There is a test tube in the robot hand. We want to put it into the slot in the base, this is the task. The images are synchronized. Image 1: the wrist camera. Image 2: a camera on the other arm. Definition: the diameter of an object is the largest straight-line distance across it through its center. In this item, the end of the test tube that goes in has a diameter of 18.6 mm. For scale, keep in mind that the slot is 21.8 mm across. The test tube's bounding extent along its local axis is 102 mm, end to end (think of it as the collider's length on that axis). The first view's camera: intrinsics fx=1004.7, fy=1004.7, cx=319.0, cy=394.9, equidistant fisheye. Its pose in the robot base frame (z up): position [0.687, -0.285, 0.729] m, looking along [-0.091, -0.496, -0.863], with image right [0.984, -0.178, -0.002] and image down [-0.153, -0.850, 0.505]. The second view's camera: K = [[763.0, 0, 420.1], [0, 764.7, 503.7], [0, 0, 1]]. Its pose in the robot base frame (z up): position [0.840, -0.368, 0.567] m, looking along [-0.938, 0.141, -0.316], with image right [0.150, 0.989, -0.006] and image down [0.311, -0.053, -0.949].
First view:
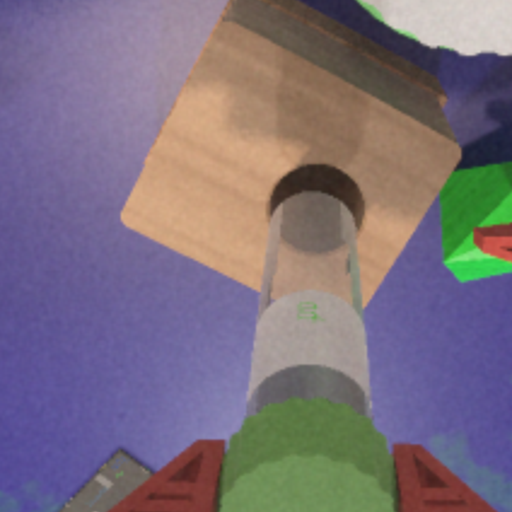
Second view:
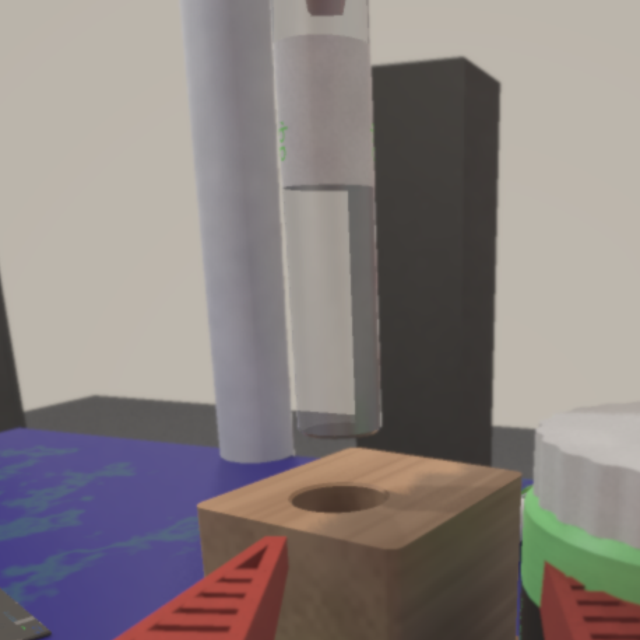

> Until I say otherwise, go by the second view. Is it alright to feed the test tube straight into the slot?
Yes. It's lined up and straight, so guide it straight in.
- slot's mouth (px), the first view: [316, 210]
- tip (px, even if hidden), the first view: [312, 231]
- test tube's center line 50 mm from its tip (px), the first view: [310, 339]
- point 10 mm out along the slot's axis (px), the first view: [316, 225]
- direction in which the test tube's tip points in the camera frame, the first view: [0.00, -0.51, 0.86]
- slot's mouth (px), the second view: [339, 496]
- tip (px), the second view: [340, 430]
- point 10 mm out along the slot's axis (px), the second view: [337, 454]
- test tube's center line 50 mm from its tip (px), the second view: [328, 190]
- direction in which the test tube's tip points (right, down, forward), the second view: [0.01, 0.95, 0.32]
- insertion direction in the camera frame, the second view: [0.01, 0.95, 0.32]
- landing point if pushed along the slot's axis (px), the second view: [342, 495]
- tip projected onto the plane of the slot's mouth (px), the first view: [312, 207]
